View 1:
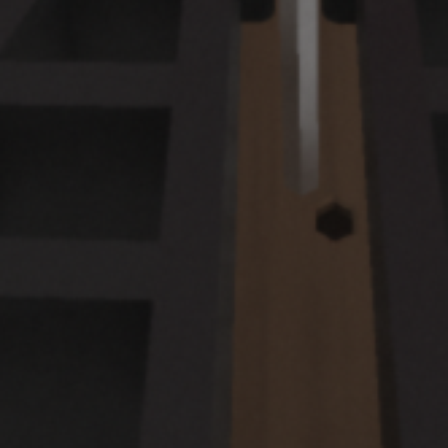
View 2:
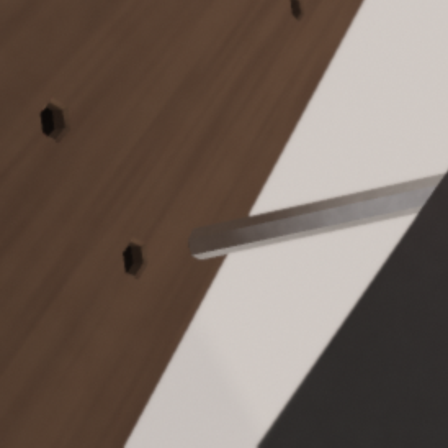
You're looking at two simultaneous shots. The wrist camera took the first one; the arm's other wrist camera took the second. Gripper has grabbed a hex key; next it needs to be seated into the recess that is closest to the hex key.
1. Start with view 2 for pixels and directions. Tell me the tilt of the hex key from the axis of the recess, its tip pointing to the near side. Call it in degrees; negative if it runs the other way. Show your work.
Tip at (195, 244)
20 mm back along its center line: (379, 204)
If it were straight, that would be at (378, 231)
The difference has a component of 4.4 px to the far side
At about 4.23 px/mm, that's 4.4 / 4.23 = 1.0 mm
Its rear end leans asin(1.0 / 20) = 3° that way, so its tip points to the near side
=> 3
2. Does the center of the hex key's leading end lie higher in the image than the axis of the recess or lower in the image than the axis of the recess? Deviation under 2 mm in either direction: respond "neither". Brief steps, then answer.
Tip at (195, 244), recess at (135, 258)
Gap along the axis ≈ 10.1 mm
Pushed straight in, it lands at (110, 250)
Its miss has a component of 9.6 px toward the top of the picture
Scale that way ≈ 9.83 px/mm
Offset = 9.6 / 9.83 = 1.0 mm
=> neither
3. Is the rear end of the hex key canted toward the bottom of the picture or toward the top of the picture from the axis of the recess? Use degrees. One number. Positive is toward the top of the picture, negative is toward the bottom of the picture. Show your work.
Tip at (195, 244)
20 mm back along its center line: (379, 204)
If it were straight, that would be at (378, 231)
The difference has a component of 26.8 px toward the top of the picture
At about 10.78 px/mm, that's 26.8 / 10.78 = 2.5 mm
Its rear end leans asin(2.5 / 20) = 7° that way, so its tip points toward the bottom of the picture
=> 7
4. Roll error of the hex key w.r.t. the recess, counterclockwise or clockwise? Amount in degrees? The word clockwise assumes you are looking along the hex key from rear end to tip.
0 degrees
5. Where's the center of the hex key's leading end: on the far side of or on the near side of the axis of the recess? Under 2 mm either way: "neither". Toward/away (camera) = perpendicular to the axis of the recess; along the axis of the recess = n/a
Near side
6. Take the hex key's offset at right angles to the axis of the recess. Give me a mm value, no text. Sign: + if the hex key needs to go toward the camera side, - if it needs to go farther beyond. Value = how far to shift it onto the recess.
-4.0
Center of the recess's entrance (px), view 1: (334, 219)
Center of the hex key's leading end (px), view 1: (301, 180)
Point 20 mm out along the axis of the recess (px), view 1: (350, 85)
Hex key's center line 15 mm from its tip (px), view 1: (298, 51)
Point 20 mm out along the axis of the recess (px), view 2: (303, 246)
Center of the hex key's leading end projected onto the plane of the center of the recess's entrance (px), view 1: (295, 243)
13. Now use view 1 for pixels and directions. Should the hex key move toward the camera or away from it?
away
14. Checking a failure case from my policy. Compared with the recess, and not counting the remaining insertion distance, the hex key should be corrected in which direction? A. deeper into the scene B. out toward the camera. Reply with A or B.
A
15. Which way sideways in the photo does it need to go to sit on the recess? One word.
right
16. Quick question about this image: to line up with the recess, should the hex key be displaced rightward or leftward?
It should be displaced rightward.
